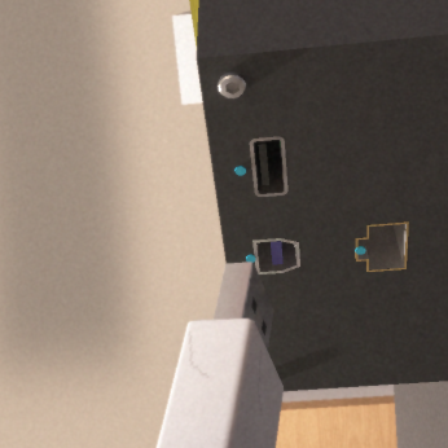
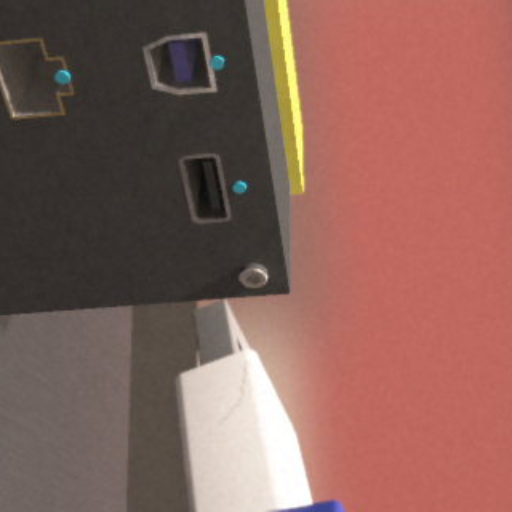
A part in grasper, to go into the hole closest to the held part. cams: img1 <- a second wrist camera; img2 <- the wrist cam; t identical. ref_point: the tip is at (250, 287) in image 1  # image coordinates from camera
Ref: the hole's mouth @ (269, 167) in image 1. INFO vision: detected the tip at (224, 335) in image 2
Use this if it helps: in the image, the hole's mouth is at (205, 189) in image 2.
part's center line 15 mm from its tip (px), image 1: (234, 372)
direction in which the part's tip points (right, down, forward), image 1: [0.19, -0.66, 0.73]
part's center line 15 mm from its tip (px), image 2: (240, 425)
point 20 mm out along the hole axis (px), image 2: (195, 284)
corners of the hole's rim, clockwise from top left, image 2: (182, 159), (215, 156), (227, 218), (196, 220)
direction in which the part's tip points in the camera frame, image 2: [-0.17, -0.51, 0.84]
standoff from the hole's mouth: 29 mm
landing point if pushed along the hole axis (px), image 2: (234, 187)
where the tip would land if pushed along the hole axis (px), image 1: (245, 169)
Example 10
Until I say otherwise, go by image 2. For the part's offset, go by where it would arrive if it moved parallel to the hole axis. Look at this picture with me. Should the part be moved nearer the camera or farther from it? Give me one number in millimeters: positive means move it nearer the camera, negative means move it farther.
-1 mm
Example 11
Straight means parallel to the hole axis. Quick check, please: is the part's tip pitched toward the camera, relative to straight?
No
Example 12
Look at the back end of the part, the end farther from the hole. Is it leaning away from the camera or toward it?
Toward it
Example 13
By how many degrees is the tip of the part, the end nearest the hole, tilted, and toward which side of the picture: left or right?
10° to the left
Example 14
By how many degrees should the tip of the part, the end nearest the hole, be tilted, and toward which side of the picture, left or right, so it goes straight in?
10° to the right
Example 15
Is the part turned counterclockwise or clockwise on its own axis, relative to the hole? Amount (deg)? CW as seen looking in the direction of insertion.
11° counterclockwise
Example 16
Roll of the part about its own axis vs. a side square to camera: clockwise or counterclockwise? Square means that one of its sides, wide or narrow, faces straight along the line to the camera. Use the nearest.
counterclockwise
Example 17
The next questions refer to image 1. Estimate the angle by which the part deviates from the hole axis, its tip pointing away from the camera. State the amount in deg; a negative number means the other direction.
-4
